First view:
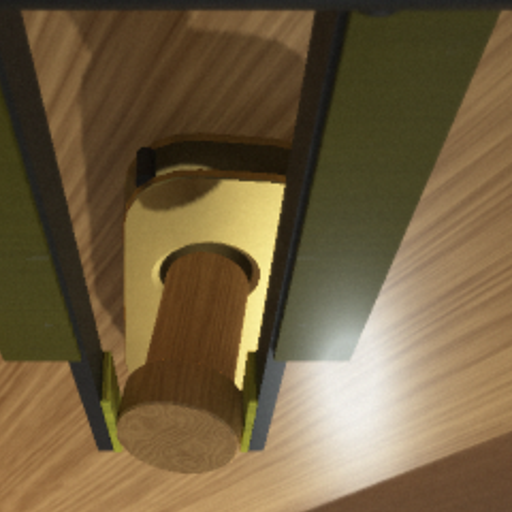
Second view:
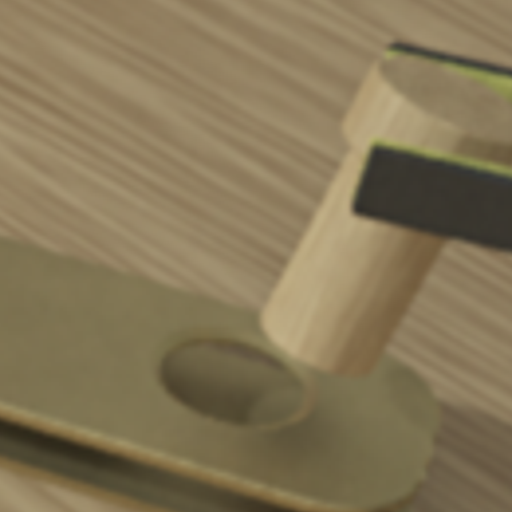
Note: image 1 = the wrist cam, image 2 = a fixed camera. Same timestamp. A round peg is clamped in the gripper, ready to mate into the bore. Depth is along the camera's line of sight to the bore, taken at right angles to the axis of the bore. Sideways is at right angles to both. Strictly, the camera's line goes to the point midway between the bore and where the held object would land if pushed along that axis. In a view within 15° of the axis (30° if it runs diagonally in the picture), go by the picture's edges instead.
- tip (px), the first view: (207, 285)
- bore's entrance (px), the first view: (206, 277)
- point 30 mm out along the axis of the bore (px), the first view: (206, 371)
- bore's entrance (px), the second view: (234, 376)
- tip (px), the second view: (318, 341)
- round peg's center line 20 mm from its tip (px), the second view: (371, 246)
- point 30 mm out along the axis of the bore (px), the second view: (279, 238)
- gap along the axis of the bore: 11 mm
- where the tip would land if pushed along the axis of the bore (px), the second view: (300, 392)
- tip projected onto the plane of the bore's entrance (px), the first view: (207, 249)

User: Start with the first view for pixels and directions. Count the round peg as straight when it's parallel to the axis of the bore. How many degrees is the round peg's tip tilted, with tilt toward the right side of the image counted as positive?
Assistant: 8.6°

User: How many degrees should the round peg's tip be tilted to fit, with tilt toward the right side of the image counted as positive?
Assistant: -8.6°

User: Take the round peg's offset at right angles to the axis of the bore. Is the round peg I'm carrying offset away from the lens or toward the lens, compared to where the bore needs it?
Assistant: It's offset toward the lens.

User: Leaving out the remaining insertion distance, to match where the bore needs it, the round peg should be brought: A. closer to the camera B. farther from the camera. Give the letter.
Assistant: B

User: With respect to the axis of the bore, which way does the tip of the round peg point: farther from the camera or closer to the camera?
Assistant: farther

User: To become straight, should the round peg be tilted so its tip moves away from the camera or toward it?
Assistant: It should be tilted so its tip moves toward the camera.
